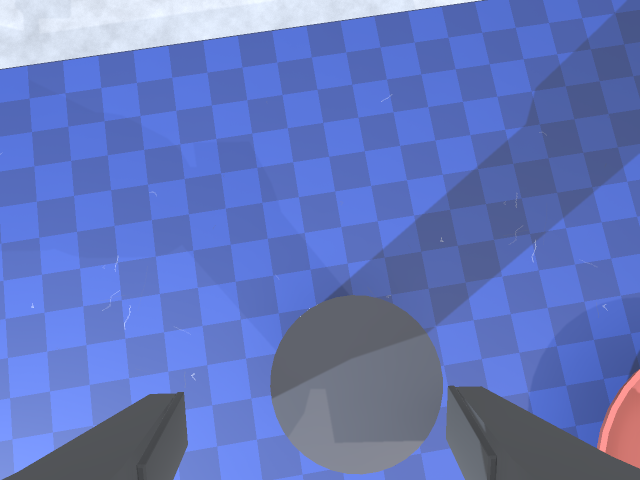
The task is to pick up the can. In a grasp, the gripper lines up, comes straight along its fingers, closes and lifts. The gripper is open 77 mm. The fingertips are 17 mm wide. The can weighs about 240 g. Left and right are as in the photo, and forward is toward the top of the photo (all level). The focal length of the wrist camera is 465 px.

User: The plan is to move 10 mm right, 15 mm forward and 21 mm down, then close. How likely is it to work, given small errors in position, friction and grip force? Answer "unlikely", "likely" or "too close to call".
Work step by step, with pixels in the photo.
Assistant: Open fingertips: (234, 358) and (456, 353)
Their height above the table: 116 mm
Way in: clear.
The fingers overlap it by 22 mm from their tips.
Width at the pads: 52 mm
Once gripped, the pads press on it head-on.
Weight: about 240 g
Center of mass: (343, 360)
The pads can hold that.
Answer: likely
